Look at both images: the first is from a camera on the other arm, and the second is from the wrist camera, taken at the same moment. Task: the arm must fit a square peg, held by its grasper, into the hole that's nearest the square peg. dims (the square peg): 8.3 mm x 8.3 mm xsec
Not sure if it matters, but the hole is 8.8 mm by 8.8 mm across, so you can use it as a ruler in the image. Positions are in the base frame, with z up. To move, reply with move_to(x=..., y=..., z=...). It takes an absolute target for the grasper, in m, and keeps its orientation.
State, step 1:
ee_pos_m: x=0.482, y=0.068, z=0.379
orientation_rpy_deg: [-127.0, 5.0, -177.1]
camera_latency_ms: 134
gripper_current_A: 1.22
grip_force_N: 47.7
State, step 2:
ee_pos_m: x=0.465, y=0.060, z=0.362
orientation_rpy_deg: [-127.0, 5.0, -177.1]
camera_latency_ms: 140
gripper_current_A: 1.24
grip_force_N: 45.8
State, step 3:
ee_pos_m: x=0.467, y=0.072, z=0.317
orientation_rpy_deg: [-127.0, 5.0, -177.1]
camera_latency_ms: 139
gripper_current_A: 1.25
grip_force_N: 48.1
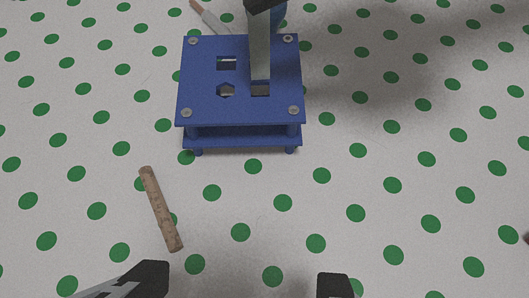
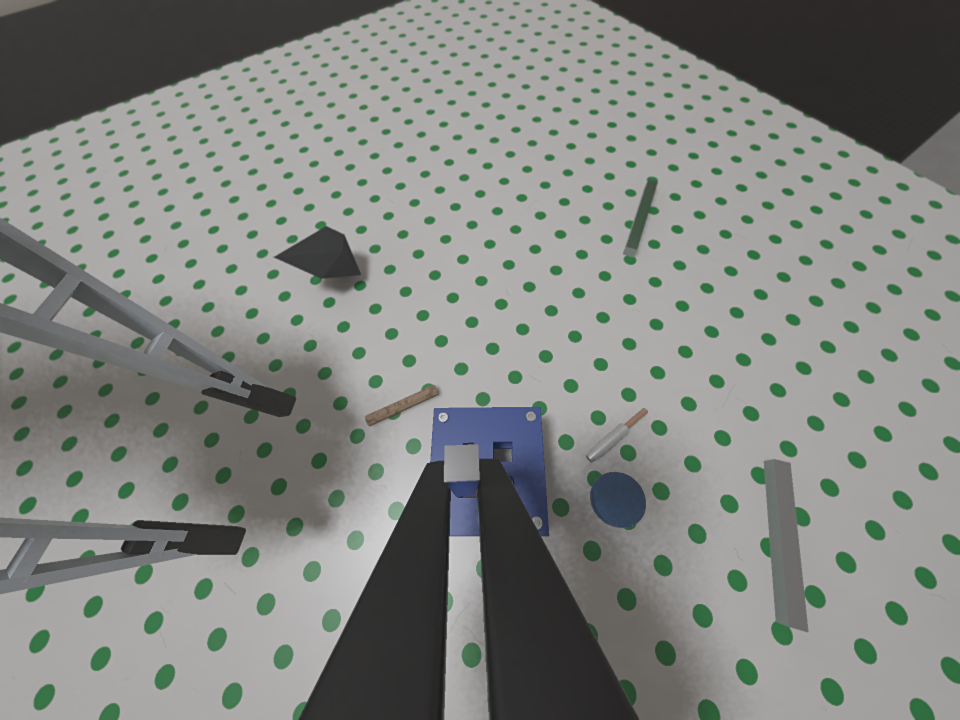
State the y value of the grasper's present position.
0.072 m

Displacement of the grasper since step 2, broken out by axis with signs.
x=0.002, y=0.012, z=-0.045

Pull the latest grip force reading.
48.1 N
